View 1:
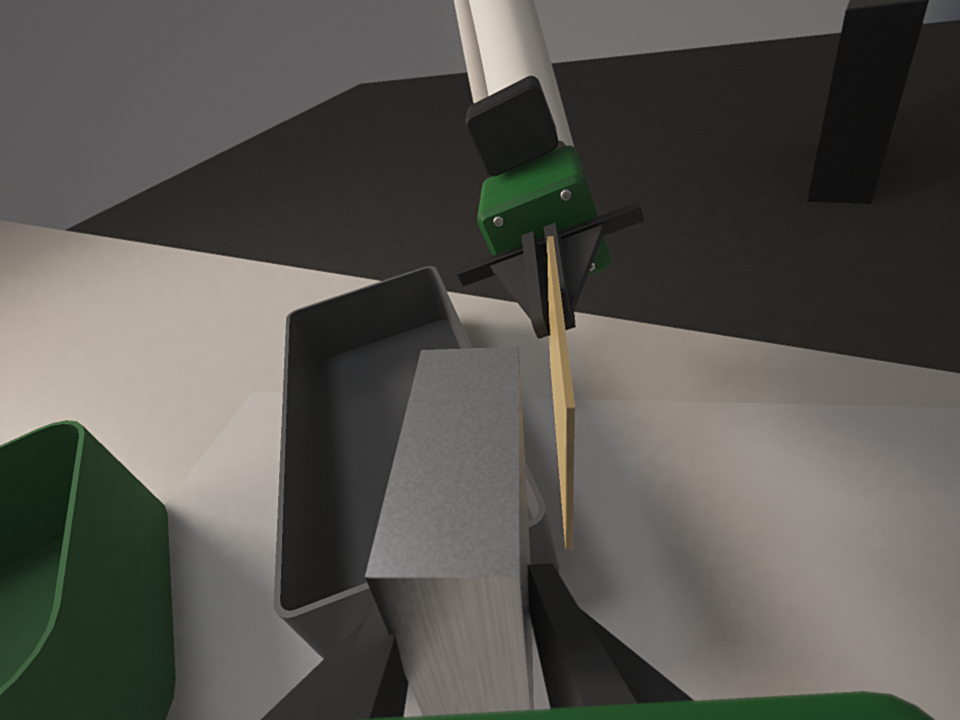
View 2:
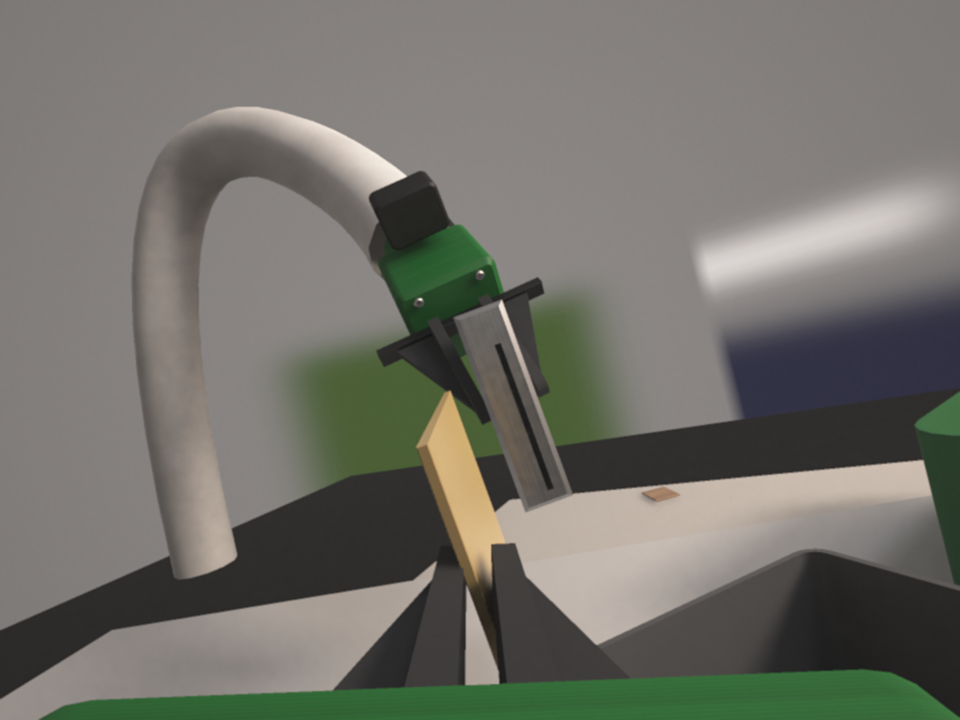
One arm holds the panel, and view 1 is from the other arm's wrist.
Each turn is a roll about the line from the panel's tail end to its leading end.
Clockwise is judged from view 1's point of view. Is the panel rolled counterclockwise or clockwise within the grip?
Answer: Clockwise
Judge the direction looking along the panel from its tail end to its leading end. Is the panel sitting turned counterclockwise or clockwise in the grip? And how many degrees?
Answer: Counterclockwise, 18 deg
